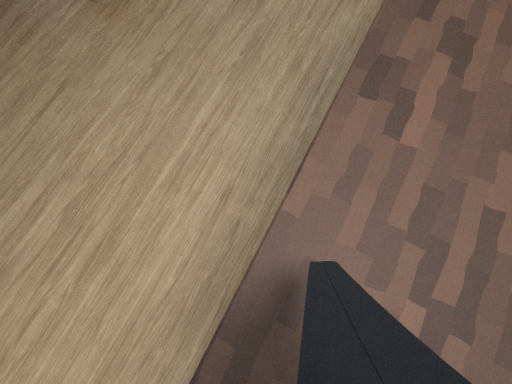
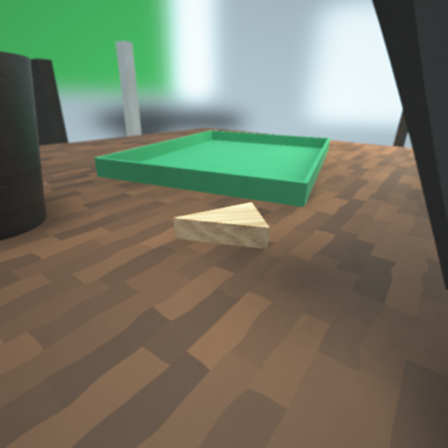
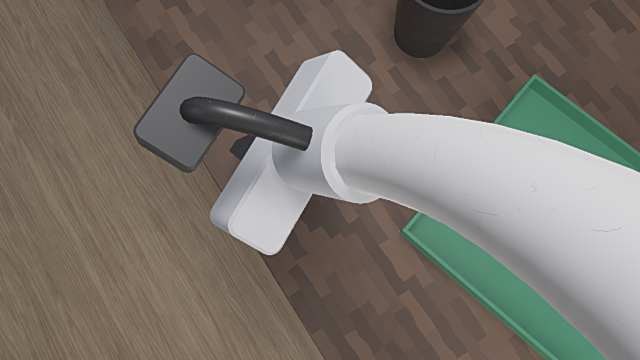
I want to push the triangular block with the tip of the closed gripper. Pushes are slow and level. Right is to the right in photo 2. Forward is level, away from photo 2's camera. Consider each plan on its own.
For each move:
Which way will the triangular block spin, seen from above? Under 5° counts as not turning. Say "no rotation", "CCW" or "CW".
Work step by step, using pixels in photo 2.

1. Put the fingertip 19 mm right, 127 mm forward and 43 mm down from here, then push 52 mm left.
Center of mass: (231, 225)
Path: (327, 226) to (249, 225)
The line of the push goes through the center of mass.
That leaves almost no lever to turn it.
Answer: no rotation

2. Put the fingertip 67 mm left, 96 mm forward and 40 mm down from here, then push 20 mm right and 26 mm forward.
Center of mass: (231, 225)
Path: (193, 242) to (229, 224)
Looking along the push, its line passes 2 mm right of the center of mass.
That leaves almost no lever to turn it.
Answer: no rotation

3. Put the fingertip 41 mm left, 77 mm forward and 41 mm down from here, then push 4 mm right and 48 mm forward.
Center of mass: (231, 225)
Path: (241, 263) to (242, 223)
Looking along the push, its line passes 7 mm right of the center of mass.
Pushing on the right turns it counterclockwise.
Answer: CCW
